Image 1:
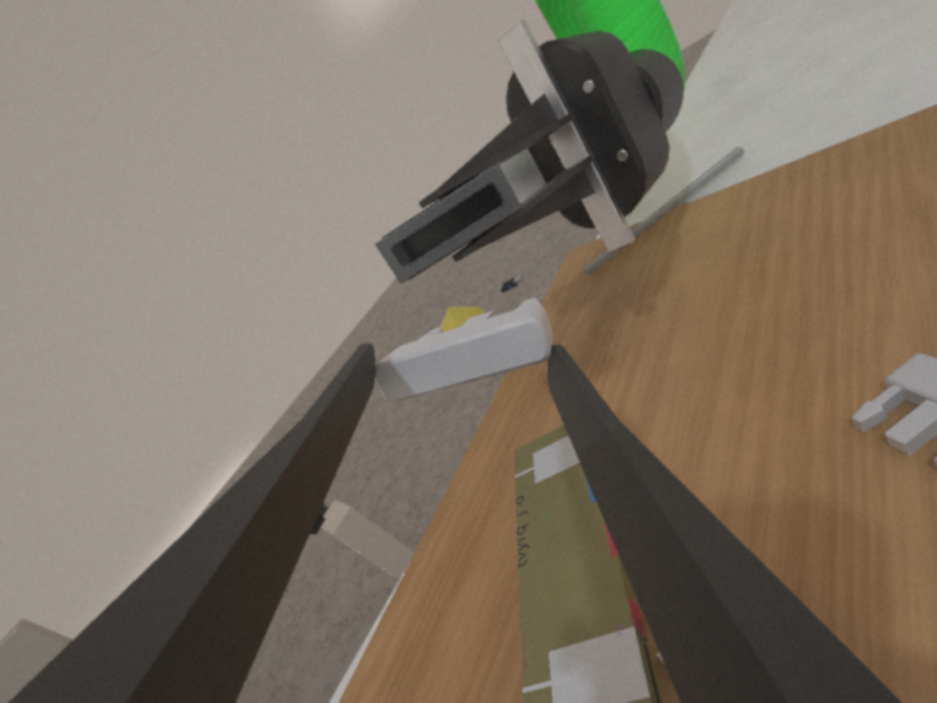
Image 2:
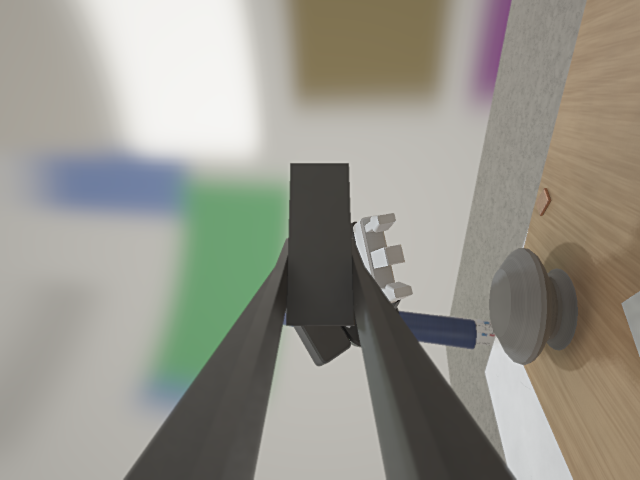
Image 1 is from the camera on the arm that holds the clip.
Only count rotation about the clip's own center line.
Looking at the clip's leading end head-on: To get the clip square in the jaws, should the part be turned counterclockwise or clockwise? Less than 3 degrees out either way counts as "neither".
counterclockwise
